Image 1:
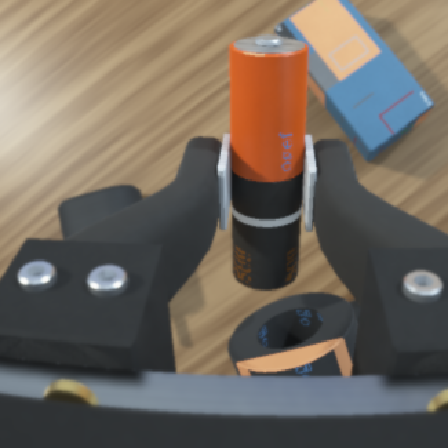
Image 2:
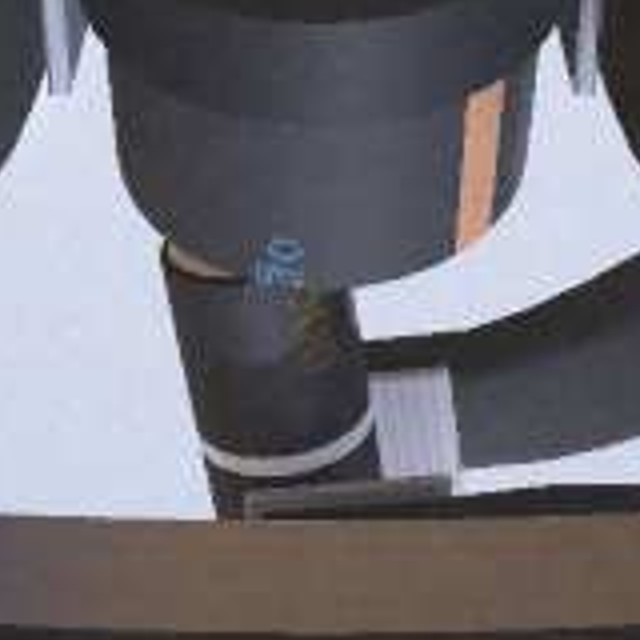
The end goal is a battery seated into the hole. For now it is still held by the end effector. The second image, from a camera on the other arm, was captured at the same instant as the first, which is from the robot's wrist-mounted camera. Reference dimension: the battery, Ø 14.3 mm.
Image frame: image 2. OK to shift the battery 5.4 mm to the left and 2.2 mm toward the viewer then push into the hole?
Not yet. That move goes the wrong way. Swing the battery's rear end 8° to the left and 20° away from the viewer, pivoting on its tip. Shift the battery 5.4 mm to the right and 2.2 mm toward the viewer. Then push it straight in.
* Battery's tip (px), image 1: (265, 272)
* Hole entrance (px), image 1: (289, 327)
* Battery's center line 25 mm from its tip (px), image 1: (267, 169)
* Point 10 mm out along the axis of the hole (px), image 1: (275, 289)
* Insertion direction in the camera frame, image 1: [0.31, 0.92, 0.25]
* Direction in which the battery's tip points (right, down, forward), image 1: [-0.02, 0.91, 0.42]
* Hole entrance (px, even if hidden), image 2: (322, 139)
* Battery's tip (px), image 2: (250, 235)
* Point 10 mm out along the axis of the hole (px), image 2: (322, 236)
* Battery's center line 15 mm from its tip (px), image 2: (280, 397)
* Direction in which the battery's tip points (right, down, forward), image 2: [-0.14, -0.95, -0.27]
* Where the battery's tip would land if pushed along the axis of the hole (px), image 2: (245, 120)
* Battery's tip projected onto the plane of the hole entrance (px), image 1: (281, 316)
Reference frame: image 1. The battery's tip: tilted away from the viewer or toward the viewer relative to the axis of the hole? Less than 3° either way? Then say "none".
Away
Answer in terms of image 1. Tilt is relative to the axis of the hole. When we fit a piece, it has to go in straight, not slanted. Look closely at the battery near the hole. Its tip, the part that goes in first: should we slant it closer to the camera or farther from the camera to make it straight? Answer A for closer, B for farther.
A
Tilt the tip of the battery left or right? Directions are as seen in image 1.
Right
